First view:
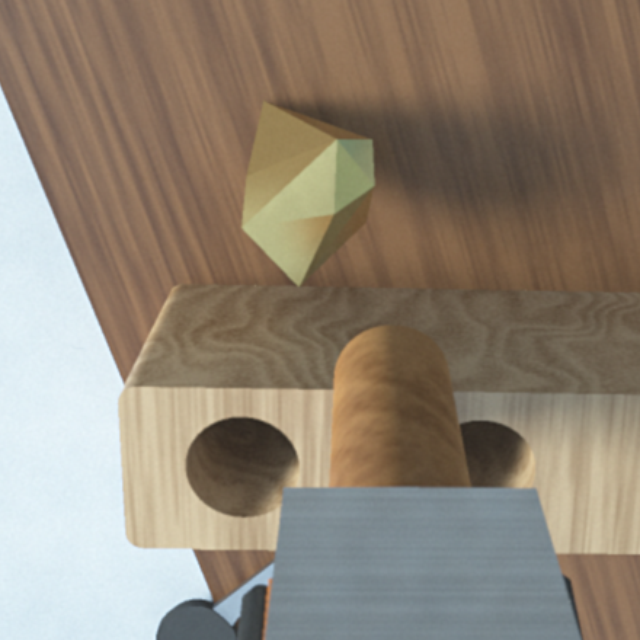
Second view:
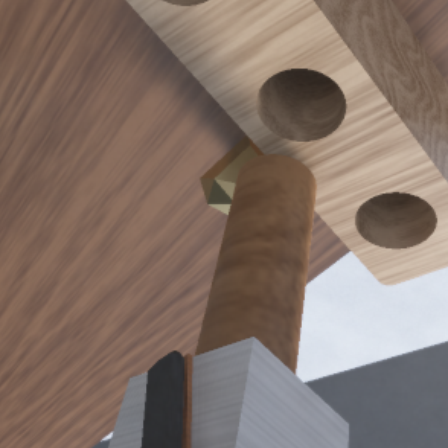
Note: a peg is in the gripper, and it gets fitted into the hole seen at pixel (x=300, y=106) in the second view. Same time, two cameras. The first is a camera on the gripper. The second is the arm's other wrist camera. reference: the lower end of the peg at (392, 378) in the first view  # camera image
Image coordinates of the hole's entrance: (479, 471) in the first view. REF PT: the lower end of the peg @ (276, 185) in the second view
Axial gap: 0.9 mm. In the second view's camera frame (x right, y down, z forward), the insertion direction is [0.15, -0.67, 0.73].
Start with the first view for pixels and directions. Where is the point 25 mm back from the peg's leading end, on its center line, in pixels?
(396, 444)
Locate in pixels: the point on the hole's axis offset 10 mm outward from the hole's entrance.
(484, 499)
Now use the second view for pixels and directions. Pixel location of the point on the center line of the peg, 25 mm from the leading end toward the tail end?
(264, 254)
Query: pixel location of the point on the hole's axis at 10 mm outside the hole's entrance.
(297, 132)
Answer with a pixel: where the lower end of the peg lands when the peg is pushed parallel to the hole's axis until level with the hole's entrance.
(276, 182)
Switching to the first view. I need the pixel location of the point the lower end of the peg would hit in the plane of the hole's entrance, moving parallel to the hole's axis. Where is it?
(391, 376)
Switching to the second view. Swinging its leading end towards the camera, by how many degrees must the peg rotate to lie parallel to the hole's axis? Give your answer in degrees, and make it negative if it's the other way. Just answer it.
0.6
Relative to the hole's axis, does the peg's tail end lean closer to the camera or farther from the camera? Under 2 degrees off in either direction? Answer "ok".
ok
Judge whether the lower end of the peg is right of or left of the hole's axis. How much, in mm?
3 mm left
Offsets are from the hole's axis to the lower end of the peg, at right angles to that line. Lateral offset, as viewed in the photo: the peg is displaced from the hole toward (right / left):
Left
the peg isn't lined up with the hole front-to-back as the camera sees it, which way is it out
back, away from the camera
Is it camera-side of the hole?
No.
